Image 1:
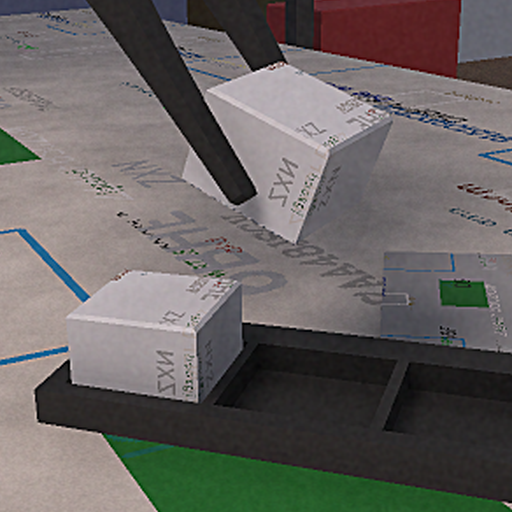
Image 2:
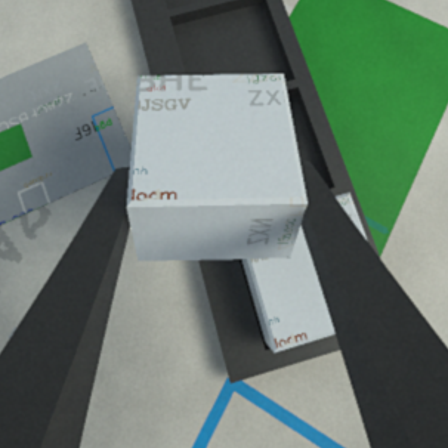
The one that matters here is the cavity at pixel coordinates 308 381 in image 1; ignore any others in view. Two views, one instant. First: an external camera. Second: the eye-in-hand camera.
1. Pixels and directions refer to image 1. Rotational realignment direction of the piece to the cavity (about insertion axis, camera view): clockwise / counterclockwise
counterclockwise

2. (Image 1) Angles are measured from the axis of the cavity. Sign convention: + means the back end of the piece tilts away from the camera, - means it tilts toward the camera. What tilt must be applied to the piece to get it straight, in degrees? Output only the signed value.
+13

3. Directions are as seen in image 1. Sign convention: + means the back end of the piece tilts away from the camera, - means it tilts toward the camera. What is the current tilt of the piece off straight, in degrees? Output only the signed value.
-13

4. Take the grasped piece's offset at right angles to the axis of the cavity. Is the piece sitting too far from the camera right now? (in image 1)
Yes

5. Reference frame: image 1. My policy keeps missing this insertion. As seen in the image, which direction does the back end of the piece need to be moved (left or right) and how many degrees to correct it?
Left, 18 degrees

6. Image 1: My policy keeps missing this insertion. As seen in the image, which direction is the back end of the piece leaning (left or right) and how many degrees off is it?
Right, 18 degrees

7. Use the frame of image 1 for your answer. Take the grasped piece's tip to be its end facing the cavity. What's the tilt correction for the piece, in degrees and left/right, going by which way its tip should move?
18° right

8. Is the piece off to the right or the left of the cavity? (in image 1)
It's off to the left.
